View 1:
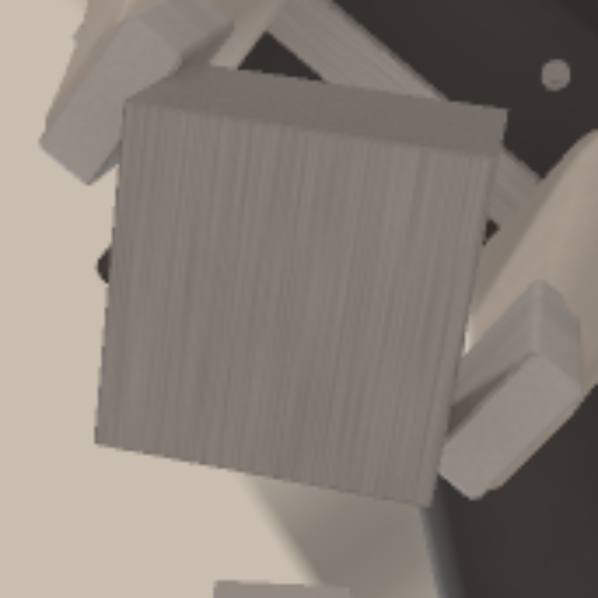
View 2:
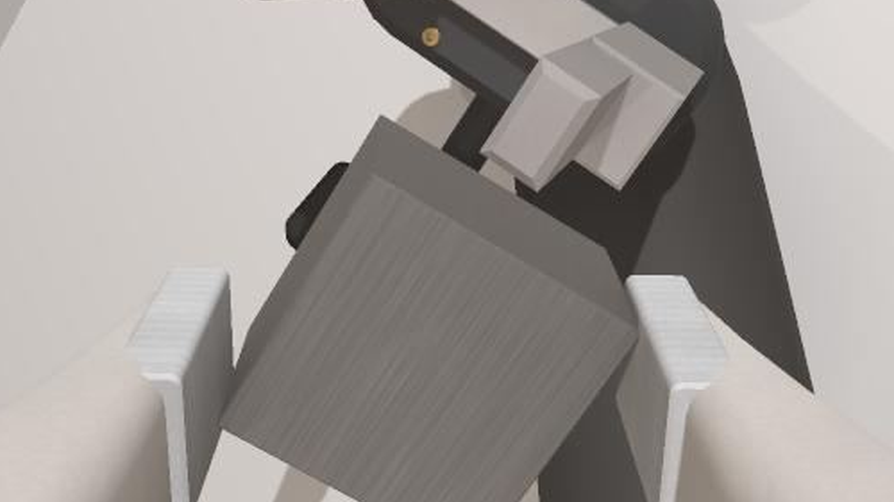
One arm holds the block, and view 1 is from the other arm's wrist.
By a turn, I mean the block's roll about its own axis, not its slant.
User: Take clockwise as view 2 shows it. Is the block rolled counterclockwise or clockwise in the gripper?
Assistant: clockwise
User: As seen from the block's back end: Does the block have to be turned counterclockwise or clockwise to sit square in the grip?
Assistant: counterclockwise
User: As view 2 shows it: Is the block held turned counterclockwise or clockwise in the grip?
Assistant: clockwise
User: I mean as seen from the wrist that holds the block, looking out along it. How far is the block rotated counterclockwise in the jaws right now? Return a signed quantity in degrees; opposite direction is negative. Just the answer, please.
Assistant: -31
